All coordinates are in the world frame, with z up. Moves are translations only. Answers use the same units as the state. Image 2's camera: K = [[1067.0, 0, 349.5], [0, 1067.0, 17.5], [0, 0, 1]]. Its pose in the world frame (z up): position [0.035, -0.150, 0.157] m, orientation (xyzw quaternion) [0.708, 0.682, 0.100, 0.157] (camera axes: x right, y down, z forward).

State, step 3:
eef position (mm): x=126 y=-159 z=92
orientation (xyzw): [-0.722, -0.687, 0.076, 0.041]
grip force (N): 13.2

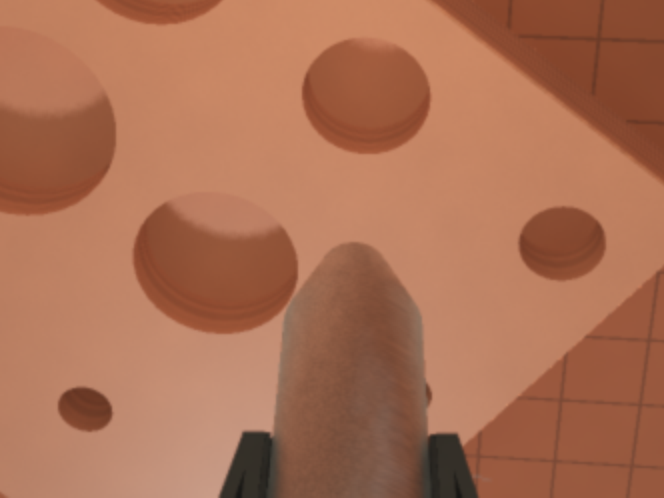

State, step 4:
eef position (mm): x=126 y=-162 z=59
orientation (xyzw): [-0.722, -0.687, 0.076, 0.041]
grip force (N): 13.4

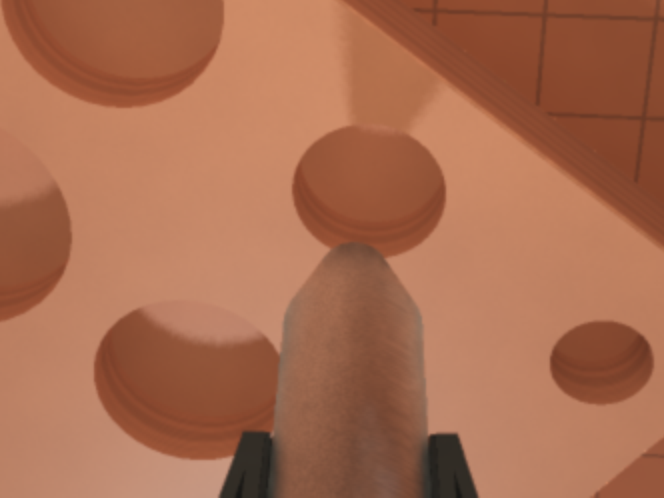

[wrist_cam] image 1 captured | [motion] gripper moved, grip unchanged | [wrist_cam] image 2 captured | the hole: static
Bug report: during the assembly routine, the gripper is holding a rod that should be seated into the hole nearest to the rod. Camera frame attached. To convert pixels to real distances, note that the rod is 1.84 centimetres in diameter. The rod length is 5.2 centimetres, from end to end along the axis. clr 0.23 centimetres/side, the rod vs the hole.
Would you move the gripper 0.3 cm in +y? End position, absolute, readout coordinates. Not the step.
x=126 y=-159 z=59
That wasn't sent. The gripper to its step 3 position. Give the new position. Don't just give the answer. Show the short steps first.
Now at x=126 y=-162 z=59
Move by x=0 y=3 z=33
x: 126 + 0 = 126
y: -162 + 3 = -159
z: 59 + 33 = 92
Answer: x=126 y=-159 z=92
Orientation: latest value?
[-0.722, -0.687, 0.076, 0.041]
